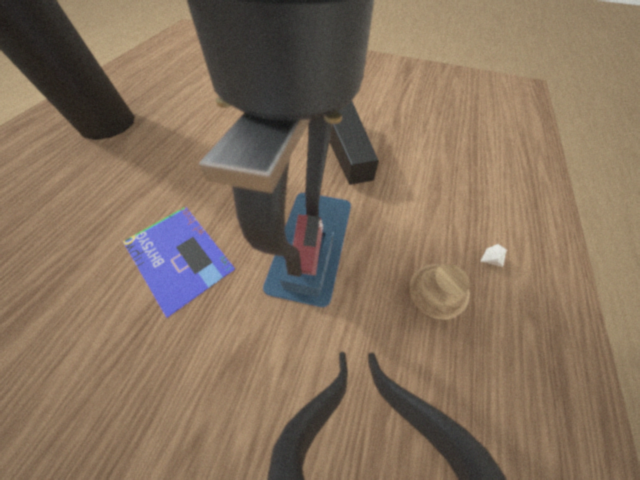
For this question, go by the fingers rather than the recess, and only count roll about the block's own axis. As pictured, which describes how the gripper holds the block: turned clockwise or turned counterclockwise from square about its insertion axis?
It's held turned counterclockwise from square.

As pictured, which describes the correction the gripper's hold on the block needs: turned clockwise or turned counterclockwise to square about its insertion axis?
It needs to be turned clockwise.

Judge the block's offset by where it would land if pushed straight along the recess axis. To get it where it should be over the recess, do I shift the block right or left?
left

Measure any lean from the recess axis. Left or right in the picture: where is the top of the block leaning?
Left

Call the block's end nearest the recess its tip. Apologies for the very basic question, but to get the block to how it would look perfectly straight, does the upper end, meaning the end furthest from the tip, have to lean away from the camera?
Yes

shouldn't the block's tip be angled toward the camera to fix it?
yes

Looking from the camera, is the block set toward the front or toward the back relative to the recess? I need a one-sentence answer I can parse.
It is set toward the front.

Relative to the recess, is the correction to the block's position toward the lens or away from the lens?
Away from the lens

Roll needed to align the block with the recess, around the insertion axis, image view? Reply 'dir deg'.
cw 4
